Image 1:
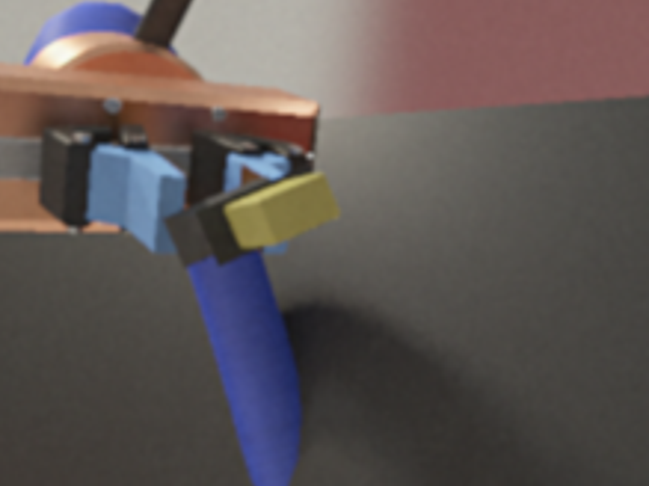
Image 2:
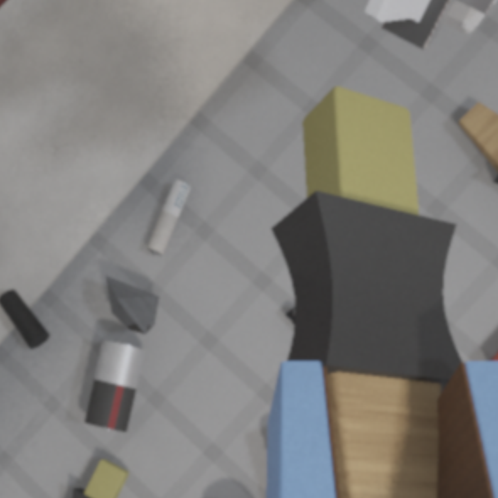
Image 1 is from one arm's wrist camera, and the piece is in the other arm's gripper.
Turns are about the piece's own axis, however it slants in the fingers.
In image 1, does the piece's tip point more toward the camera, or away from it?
toward
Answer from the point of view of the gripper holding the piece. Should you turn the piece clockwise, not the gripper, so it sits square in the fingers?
no
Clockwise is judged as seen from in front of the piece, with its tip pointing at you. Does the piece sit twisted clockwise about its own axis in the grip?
no
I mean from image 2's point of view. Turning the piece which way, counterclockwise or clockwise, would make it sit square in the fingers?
counterclockwise
